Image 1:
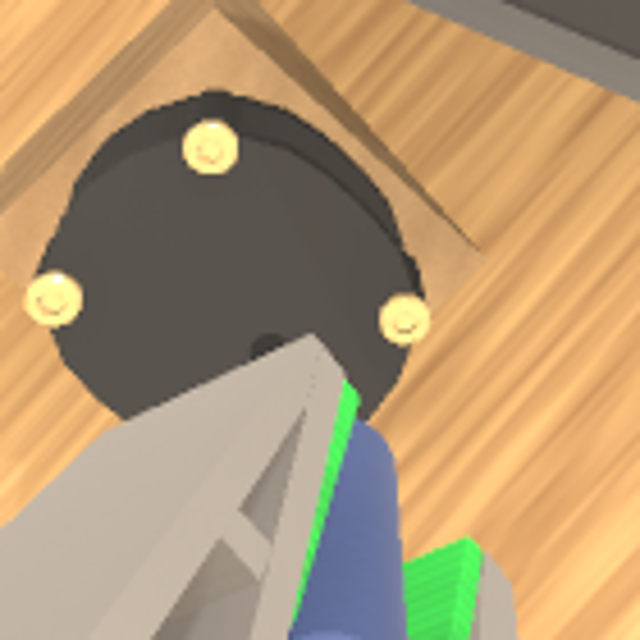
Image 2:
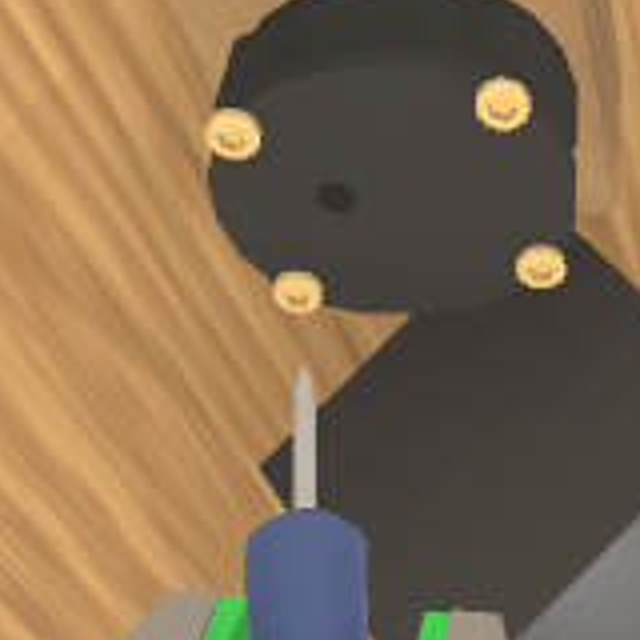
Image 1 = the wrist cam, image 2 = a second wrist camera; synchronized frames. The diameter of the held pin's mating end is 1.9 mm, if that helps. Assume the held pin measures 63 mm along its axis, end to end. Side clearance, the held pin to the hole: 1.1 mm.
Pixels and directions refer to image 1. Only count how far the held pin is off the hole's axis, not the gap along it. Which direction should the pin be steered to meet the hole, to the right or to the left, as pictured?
It should be steered to the left.

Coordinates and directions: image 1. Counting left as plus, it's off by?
-6 mm

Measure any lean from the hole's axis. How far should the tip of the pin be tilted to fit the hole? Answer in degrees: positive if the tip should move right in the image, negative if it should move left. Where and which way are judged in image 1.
-2°

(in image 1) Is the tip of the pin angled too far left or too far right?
Too far right

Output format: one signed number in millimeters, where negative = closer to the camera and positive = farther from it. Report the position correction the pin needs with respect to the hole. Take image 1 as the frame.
3

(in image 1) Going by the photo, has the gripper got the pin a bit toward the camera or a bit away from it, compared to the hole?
A bit toward the camera, 3 mm.

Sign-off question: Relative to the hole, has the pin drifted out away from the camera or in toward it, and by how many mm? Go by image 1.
In toward the camera, 3 mm

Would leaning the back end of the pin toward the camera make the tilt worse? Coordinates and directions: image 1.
Yes

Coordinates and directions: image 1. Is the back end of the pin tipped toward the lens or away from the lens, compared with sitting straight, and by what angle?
Toward the lens, 8°

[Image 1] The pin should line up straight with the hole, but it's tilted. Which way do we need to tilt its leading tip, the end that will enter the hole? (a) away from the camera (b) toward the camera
b
